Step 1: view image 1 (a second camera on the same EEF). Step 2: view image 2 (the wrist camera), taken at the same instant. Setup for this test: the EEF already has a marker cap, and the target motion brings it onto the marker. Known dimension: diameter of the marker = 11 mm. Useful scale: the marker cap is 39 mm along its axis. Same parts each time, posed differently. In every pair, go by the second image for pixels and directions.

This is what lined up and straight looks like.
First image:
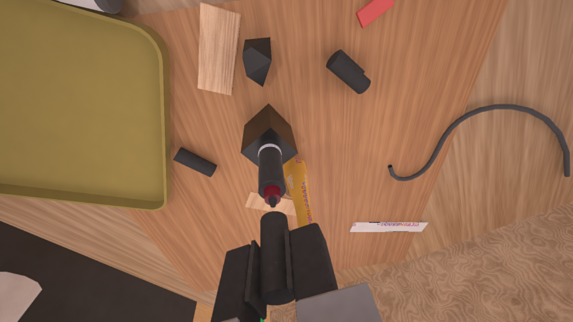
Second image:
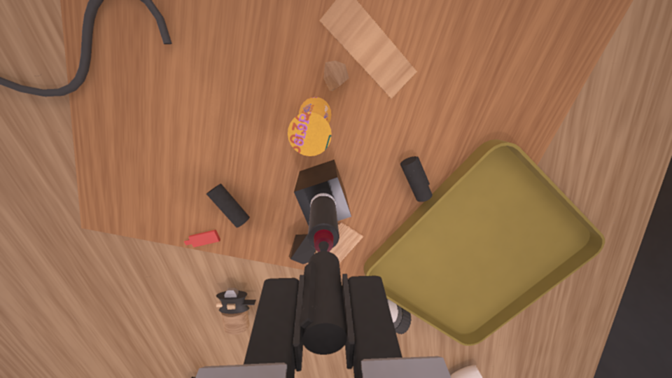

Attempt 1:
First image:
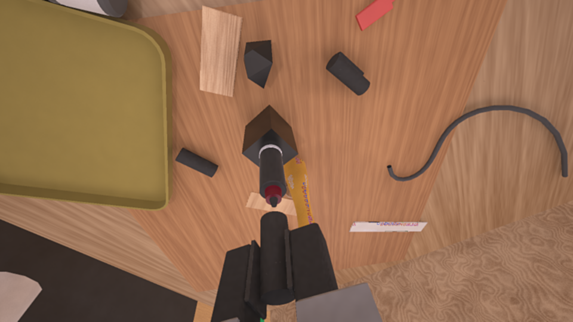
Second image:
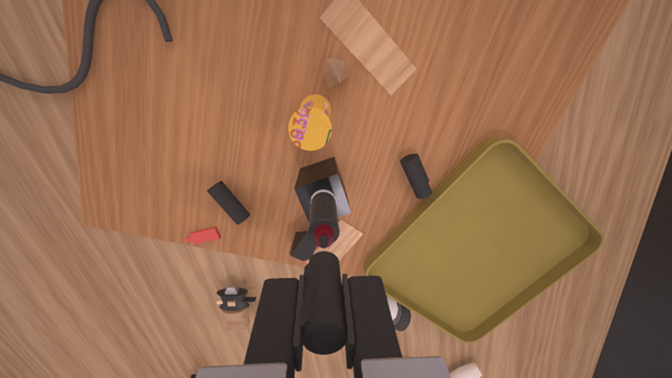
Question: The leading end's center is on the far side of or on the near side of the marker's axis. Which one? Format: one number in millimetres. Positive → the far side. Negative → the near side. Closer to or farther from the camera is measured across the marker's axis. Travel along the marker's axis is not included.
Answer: 2.0

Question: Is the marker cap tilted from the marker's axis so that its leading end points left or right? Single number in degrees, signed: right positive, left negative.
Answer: 0
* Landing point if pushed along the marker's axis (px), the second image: (323, 248)

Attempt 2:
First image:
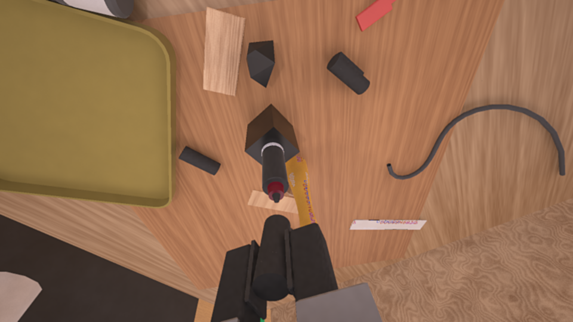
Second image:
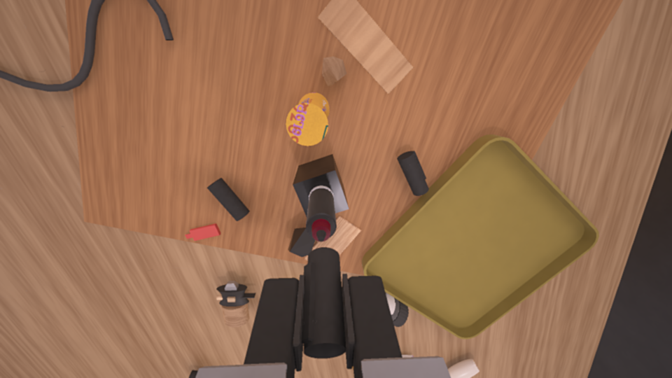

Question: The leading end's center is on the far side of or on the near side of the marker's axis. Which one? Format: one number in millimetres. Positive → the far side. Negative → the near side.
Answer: -1.2

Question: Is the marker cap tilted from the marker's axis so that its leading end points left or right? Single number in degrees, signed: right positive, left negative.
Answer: 0
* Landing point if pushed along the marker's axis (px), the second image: (323, 237)
